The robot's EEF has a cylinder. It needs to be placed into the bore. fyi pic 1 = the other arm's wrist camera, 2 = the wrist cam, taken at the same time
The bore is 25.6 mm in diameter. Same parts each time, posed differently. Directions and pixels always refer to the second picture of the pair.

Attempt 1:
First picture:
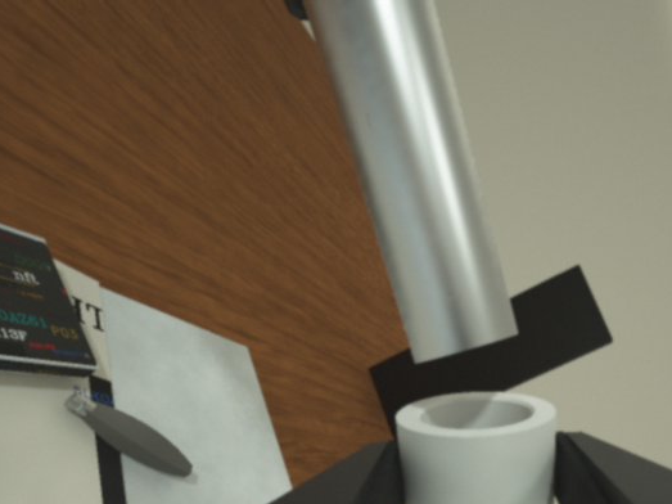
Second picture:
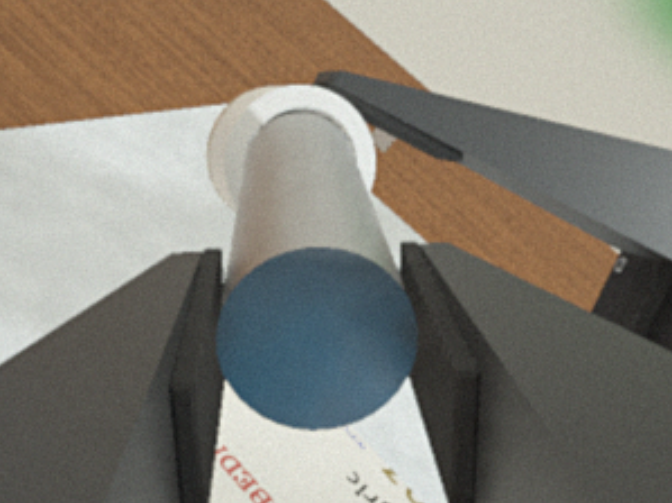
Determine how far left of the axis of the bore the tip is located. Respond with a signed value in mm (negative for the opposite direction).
+4
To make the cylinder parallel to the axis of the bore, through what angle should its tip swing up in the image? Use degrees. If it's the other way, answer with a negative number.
-8
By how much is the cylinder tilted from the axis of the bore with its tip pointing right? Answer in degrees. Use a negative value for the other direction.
+13
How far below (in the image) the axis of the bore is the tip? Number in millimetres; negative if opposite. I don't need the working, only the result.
0
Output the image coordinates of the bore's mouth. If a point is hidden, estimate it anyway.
[301, 164]

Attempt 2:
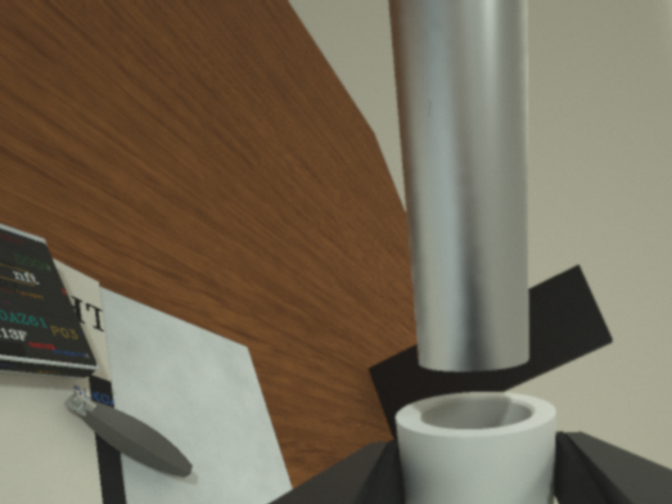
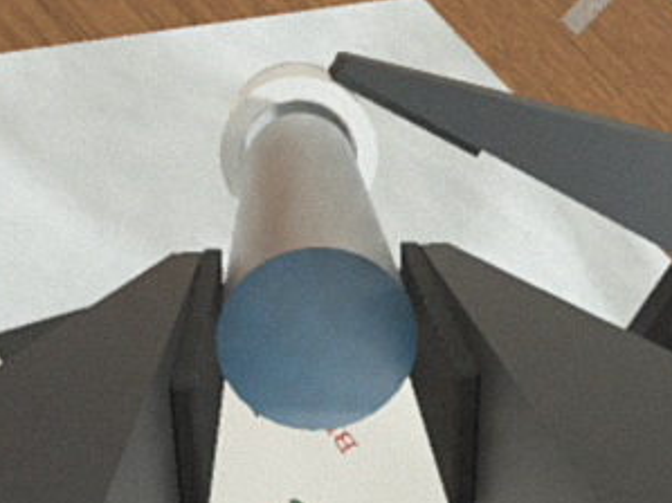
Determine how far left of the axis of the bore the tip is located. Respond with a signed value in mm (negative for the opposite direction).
0
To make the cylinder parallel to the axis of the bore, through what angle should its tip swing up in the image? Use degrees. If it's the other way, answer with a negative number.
0
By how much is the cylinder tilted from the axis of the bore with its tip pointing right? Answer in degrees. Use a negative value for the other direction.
0
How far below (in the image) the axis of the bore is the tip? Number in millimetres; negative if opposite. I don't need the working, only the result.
0
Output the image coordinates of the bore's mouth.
[299, 157]

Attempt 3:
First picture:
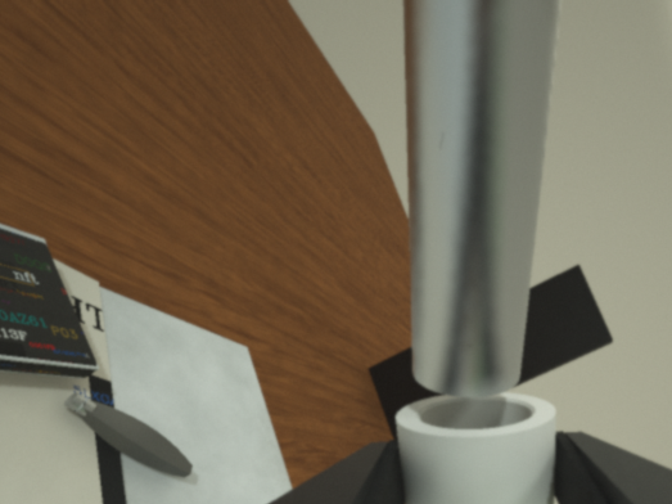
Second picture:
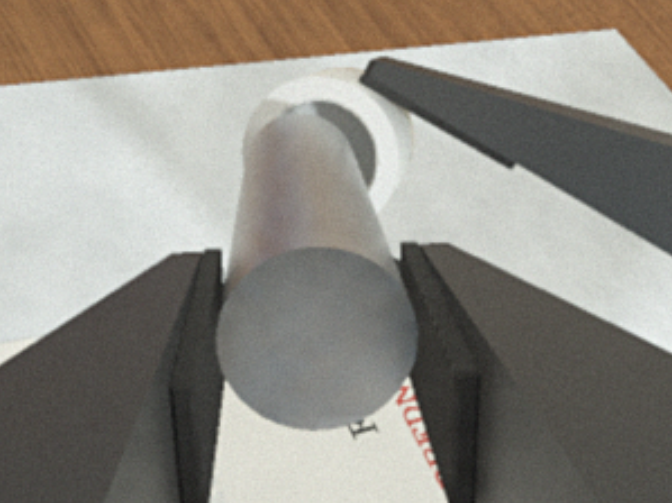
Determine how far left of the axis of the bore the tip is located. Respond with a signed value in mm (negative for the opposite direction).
+2
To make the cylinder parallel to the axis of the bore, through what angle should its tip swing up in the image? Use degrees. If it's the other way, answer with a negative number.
-3
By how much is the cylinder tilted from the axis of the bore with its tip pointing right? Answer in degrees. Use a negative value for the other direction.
-15
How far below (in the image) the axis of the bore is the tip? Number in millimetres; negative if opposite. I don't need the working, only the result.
+1
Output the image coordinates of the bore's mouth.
[319, 158]

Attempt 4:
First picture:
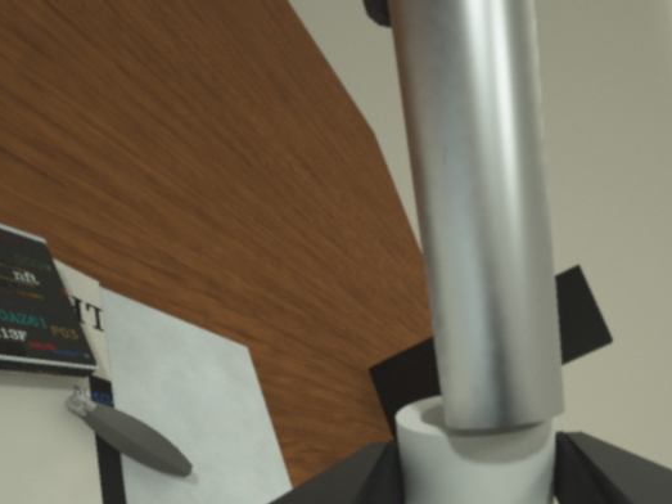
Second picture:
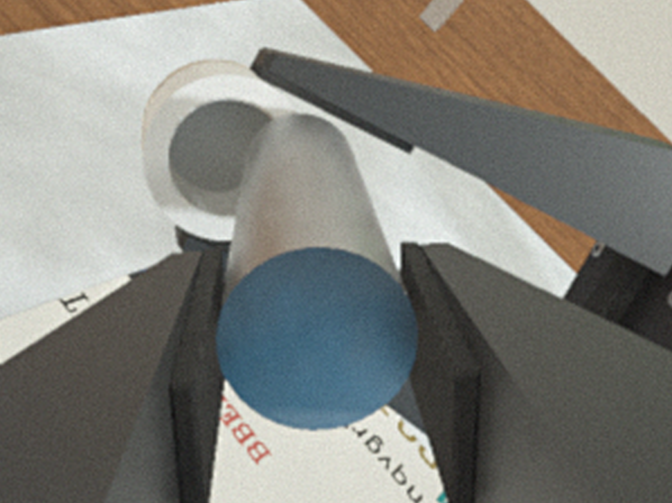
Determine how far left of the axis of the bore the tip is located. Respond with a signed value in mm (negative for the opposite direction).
-15
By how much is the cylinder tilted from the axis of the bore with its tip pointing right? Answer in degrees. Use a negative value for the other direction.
+9
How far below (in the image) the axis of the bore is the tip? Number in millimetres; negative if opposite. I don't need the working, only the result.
+2
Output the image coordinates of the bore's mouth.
[228, 160]

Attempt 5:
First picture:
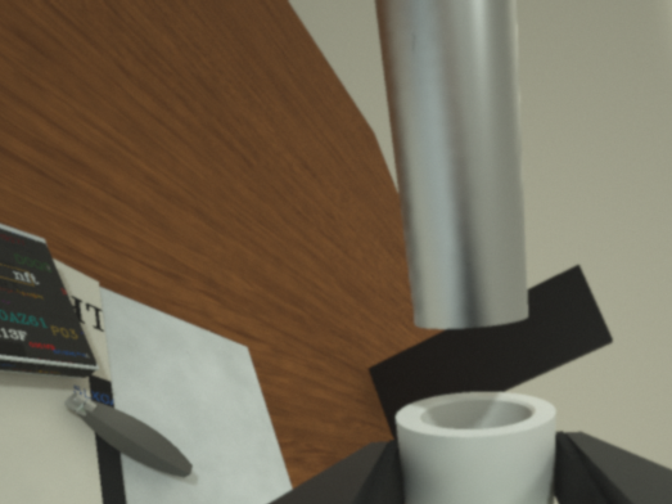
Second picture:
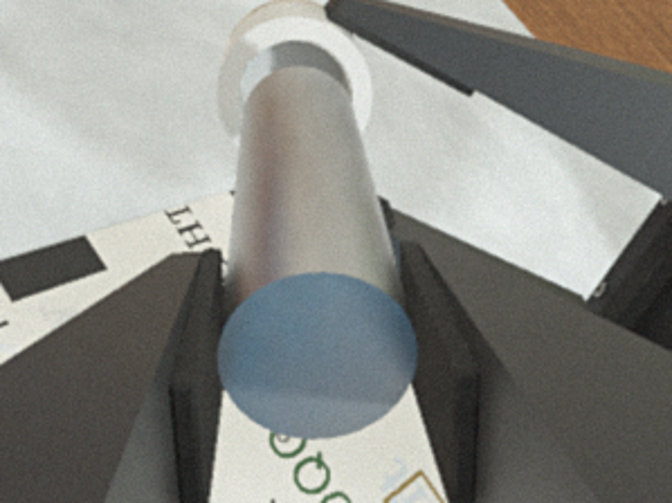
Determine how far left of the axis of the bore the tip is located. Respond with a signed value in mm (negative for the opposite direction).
0
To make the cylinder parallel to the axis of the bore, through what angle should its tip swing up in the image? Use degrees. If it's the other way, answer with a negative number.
-2
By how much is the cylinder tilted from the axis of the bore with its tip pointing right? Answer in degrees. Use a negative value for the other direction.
0
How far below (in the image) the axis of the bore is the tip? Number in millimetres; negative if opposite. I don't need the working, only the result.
0
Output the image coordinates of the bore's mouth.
[294, 97]
